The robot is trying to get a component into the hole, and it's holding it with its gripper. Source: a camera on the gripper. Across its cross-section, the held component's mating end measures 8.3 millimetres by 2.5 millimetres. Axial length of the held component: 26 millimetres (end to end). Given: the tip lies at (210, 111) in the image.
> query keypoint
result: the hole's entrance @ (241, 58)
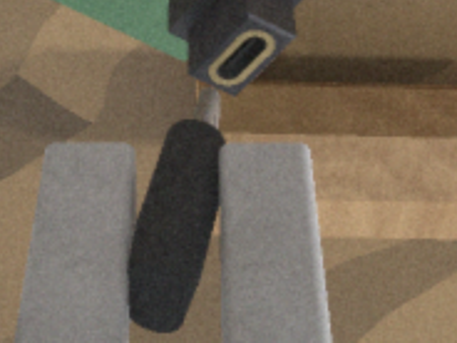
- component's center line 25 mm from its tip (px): (157, 288)
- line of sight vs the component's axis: 45 degrees
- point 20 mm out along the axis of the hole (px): (249, 204)
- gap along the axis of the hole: 4.0 mm
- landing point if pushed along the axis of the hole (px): (209, 85)
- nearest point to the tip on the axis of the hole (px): (242, 84)
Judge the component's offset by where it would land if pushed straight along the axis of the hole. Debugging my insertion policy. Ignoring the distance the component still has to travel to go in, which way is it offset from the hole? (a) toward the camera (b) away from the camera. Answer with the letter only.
b
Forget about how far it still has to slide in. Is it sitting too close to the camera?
No
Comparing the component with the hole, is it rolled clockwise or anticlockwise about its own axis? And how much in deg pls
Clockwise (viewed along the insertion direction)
anticlockwise, 34 degrees
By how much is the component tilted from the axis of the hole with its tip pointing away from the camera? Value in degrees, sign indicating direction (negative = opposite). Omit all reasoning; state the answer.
9
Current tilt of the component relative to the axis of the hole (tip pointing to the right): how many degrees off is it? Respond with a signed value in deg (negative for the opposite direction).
13
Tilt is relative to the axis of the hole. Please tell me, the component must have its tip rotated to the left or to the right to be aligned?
To the left.
